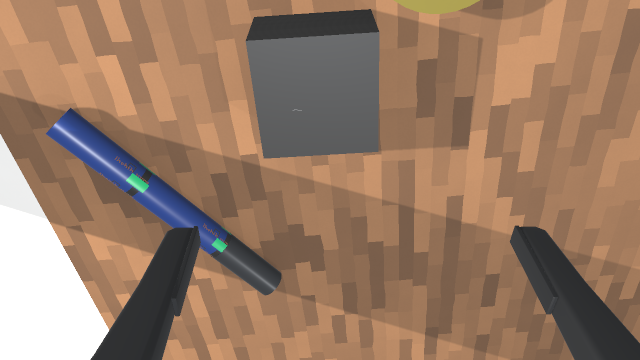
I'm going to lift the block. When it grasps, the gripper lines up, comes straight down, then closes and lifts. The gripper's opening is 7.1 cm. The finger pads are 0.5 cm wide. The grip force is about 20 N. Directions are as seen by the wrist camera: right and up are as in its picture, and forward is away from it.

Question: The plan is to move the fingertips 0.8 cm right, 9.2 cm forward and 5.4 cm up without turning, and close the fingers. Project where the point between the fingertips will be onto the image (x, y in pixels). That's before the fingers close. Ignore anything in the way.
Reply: [358, 80]

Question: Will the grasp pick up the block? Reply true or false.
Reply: false
